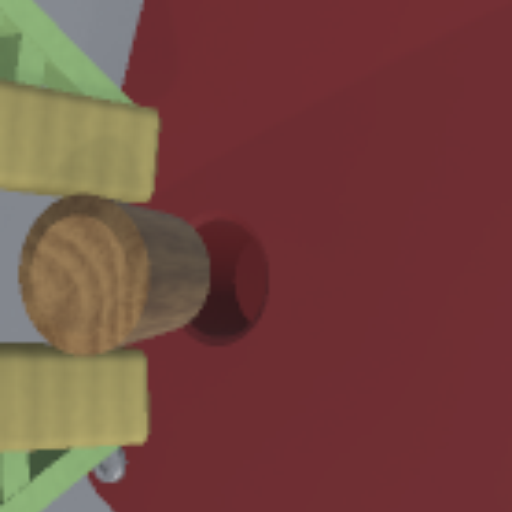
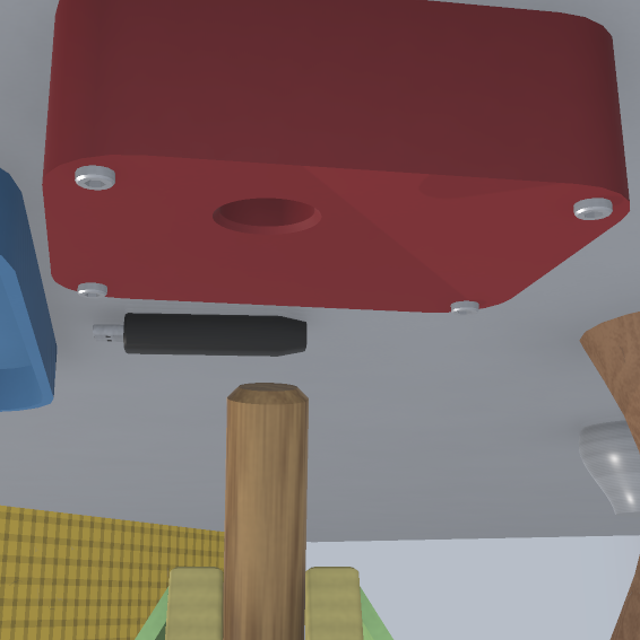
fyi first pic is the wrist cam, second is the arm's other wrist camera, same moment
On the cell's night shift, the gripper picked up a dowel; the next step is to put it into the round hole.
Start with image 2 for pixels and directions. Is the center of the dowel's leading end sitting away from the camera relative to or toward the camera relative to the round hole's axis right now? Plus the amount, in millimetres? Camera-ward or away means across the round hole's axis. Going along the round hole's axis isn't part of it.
3.8 mm away
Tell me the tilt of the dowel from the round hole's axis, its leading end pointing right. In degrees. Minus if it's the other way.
1
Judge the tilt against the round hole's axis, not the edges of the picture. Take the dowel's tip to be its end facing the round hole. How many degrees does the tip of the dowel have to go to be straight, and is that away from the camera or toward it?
19°, away from the camera
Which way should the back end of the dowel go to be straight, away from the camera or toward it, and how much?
Toward the camera, 19 degrees.
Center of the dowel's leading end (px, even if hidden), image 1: x=163, y=272
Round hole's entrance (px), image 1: x=216, y=278
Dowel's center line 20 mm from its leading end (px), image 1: x=120, y=273
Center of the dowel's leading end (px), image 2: x=268, y=386
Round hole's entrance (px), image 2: x=267, y=217
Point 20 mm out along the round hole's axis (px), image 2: x=265, y=392
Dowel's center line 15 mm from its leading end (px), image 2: x=265, y=521
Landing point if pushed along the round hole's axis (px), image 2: x=269, y=228
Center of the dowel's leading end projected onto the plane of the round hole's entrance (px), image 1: x=248, y=277
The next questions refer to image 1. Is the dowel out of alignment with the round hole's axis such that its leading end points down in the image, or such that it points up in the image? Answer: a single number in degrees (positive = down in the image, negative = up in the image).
-1
